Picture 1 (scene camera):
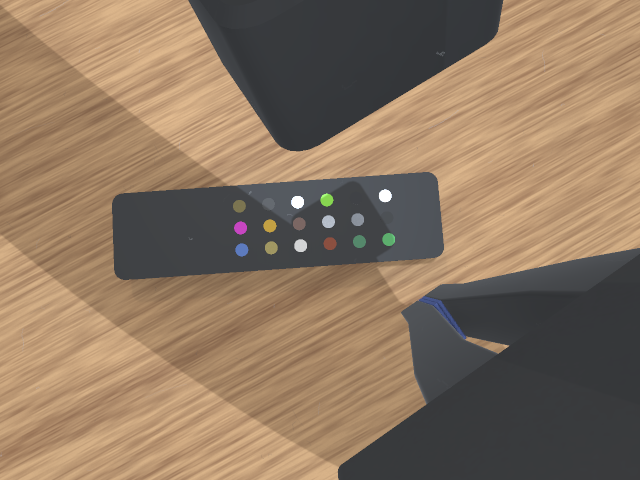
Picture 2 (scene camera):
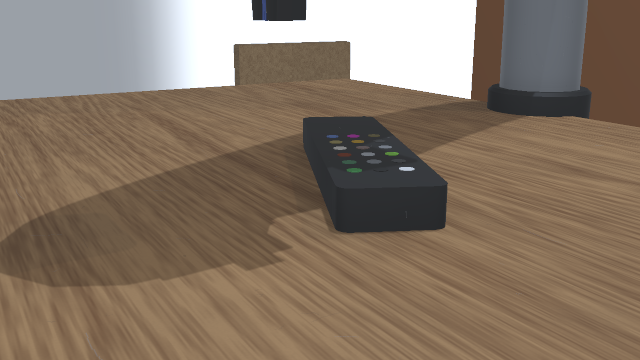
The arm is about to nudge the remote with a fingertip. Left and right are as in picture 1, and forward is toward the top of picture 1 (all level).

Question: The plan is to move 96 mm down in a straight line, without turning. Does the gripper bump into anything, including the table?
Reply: Yes.
